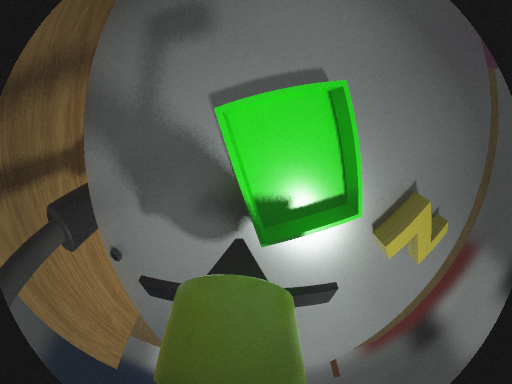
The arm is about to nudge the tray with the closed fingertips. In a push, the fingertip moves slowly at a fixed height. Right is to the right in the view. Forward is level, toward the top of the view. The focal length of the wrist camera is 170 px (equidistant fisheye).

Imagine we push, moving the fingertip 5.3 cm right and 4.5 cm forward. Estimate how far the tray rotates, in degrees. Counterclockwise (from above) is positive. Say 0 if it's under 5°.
30
